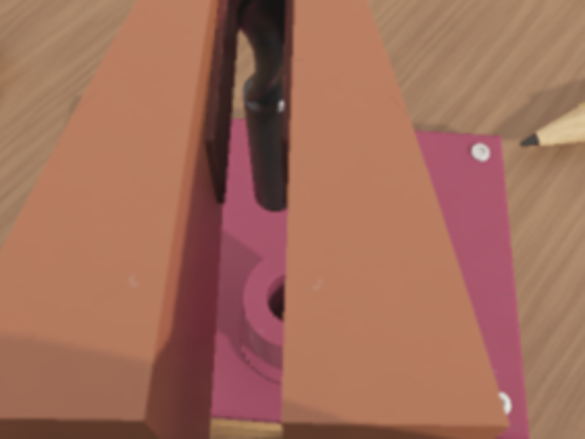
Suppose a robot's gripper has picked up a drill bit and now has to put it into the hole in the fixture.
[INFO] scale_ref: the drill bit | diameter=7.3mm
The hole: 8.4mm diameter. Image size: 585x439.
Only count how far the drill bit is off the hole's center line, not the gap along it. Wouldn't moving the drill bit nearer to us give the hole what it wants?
Yes

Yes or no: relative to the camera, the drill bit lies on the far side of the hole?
Yes

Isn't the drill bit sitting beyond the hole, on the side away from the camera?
Yes

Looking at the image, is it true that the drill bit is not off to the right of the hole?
Yes

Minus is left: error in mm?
-1.5 mm

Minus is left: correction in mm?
1.5 mm

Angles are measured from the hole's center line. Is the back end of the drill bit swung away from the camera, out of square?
Yes

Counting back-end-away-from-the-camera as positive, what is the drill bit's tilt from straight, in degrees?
4 degrees

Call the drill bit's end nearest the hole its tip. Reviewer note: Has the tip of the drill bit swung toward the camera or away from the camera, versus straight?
The tip has swung 4° toward the camera.
